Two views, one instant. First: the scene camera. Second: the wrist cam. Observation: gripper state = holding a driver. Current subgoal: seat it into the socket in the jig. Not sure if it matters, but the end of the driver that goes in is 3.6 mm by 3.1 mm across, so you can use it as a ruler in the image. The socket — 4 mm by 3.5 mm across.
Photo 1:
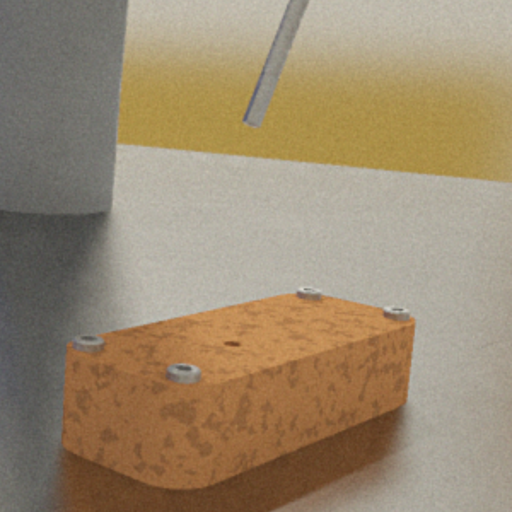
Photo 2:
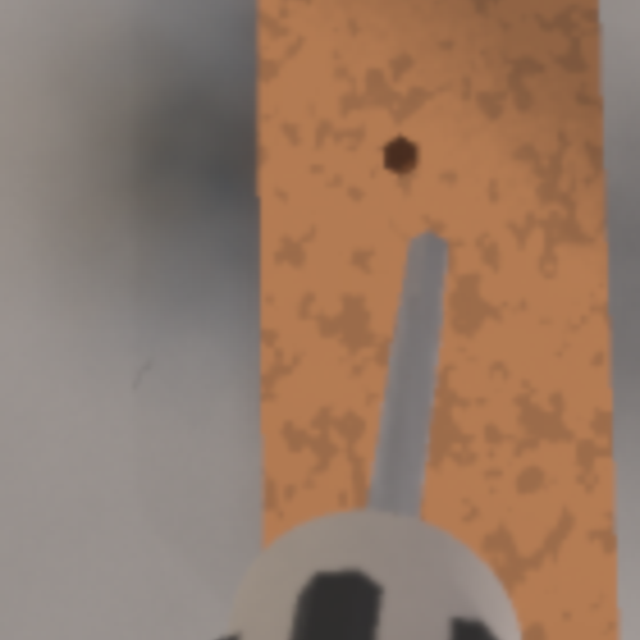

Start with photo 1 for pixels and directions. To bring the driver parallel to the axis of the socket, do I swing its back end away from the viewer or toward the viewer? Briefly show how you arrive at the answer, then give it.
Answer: If it were straight, the driver would be seen about 87° from end-on
It's seen about 96° from end-on
Its back end leans 96 - 87 = 9° away from the viewer, so its tip points toward the viewer
Answer: toward
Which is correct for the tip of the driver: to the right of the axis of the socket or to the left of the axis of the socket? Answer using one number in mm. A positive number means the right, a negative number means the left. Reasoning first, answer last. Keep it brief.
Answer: Tip at (250, 125), socket at (232, 344)
Gap along the axis ≈ 42.9 mm
Pushed straight in, it lands at (232, 343)
Its miss has a component of 0.5 px to the right
Scale that way ≈ 5.12 px/mm
Offset = 0.5 / 5.12 = 0.1 mm
Answer: +0.1
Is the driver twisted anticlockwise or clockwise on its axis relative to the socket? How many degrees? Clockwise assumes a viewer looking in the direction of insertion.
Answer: Unclear from this view: probably between 13° clockwise and 16° anticlockwise. I'd look again from closer, or from another side.
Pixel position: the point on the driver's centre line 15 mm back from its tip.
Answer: (279, 51)
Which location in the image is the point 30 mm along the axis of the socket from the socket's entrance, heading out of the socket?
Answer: (244, 192)
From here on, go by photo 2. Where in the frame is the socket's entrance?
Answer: (400, 156)
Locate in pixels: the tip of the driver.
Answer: (428, 249)
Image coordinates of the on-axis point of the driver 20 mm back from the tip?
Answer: (409, 391)
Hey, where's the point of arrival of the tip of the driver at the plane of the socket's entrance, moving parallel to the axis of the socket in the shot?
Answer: (400, 157)
